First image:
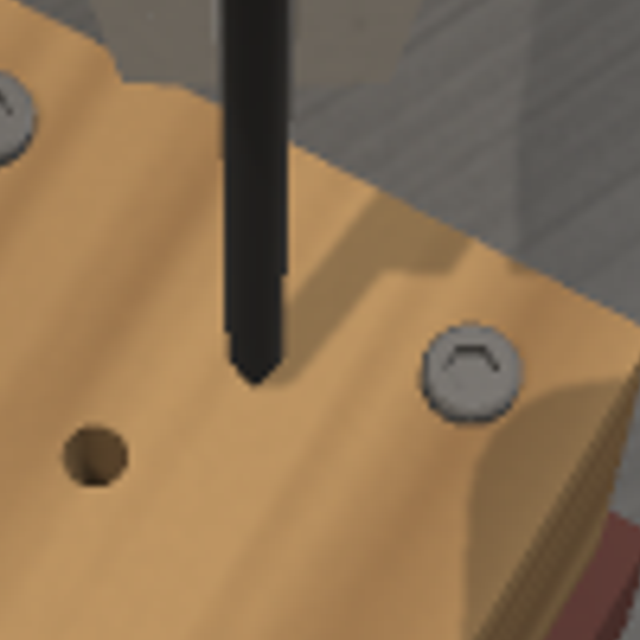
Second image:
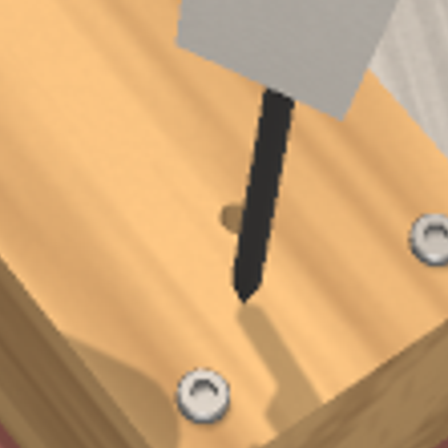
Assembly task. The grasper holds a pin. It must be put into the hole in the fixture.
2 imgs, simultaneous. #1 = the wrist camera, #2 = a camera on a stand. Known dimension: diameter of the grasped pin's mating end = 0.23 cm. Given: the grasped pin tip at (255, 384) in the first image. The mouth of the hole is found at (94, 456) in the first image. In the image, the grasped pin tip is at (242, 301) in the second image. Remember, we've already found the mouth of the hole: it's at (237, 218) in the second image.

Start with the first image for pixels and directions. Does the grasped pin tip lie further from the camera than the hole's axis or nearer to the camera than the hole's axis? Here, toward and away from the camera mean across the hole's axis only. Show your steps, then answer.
The first image: tip at (255, 384), hole at (94, 456)
The second image: tip at (242, 301), hole at (237, 218)
Let g be the gap along the axis, d the offset away from the first image's camera, and s the offset to the right in the first image
s ≈ 6.6 mm
In the first image it looks 2.1 mm out along the axis: 0.38 g + 0.92 d - 0.06 s = 2.1
In the second image it looks -6.0 mm out along the axis: 0.49 g - 0.15 d - 0.86 s = -6.0
Solving: g = 0.2 mm, d = 2.7 mm
So: Further
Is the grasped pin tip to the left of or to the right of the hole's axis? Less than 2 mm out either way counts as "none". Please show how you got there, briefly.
Tip at (255, 384), hole at (94, 456)
Gap along the axis ≈ 0.2 mm
Pushed straight in, it lands at (255, 386)
Its miss has a component of 164.1 px to the right
Scale that way ≈ 24.88 px/mm
Offset = 164.1 / 24.88 = 6.6 mm
So: Right
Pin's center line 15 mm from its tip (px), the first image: (255, 219)
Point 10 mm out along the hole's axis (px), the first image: (83, 354)
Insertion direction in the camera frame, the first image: [0.00, 0.26, 0.97]
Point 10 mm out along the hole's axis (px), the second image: (248, 153)
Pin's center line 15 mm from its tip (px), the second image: (259, 204)
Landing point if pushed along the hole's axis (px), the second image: (242, 302)
